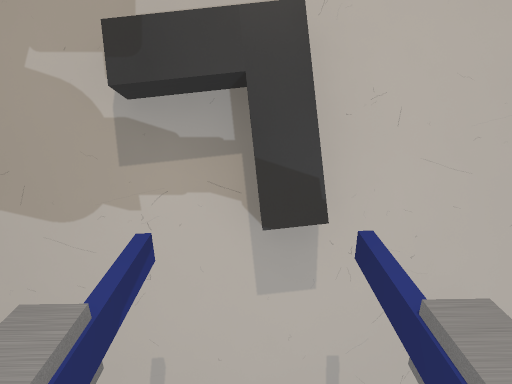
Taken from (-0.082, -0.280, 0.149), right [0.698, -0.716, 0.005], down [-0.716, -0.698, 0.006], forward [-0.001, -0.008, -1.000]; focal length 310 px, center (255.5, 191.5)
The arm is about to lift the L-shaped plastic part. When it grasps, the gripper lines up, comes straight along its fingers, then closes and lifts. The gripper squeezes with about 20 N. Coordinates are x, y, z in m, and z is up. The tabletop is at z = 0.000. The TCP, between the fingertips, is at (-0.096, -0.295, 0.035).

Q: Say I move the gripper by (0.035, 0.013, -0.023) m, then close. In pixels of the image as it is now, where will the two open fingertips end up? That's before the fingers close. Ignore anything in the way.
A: (205, 159) and (373, 157)

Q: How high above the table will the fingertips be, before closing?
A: 0.013 m

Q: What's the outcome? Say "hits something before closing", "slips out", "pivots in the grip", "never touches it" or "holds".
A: holds
